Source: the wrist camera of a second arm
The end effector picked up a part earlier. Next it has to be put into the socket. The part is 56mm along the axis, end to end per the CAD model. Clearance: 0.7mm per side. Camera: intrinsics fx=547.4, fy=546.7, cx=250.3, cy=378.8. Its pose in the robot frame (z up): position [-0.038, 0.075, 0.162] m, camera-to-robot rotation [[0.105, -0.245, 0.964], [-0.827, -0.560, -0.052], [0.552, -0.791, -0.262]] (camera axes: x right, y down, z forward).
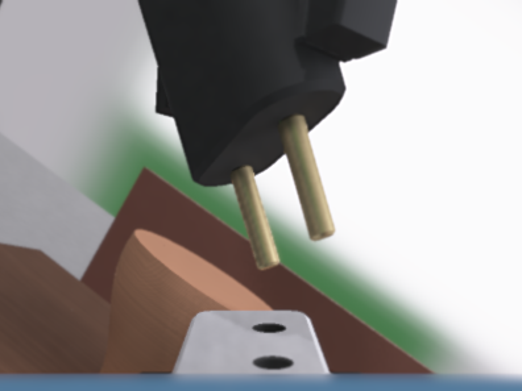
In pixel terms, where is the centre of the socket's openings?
[271, 343]

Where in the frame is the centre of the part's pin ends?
[294, 253]

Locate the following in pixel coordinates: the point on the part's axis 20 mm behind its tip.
[260, 140]

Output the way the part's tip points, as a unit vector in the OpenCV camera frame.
[0.29, 0.95, 0.08]

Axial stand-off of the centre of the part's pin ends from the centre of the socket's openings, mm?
14.4 mm

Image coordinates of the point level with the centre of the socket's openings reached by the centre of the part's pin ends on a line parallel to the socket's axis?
[291, 333]

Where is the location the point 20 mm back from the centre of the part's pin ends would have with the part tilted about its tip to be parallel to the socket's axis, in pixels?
[297, 127]

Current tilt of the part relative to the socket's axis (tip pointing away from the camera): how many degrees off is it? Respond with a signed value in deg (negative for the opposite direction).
-16

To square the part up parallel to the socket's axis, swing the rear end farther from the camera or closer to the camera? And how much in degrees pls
16° closer

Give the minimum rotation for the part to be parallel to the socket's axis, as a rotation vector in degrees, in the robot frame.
[19, -11, 10]

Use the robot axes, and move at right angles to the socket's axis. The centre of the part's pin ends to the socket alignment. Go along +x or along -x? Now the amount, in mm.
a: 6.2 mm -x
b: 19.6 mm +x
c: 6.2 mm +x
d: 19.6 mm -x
a

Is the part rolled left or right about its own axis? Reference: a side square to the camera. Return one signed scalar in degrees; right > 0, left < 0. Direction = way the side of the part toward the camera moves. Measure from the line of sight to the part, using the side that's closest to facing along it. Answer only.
33

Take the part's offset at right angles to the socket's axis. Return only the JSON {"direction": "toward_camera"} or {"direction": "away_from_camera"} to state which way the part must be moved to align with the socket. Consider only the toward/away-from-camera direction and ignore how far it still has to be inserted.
{"direction": "toward_camera"}

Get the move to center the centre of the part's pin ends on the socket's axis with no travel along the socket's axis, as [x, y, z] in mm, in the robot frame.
[-6.2, 2.4, -2.5]

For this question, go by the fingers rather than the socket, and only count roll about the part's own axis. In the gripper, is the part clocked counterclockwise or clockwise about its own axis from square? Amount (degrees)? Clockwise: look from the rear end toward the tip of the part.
2° clockwise

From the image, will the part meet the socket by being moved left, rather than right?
Yes

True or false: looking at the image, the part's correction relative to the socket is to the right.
False

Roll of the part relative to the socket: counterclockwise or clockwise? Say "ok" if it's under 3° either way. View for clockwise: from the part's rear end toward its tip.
Counterclockwise

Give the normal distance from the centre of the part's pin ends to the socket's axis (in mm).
7.1
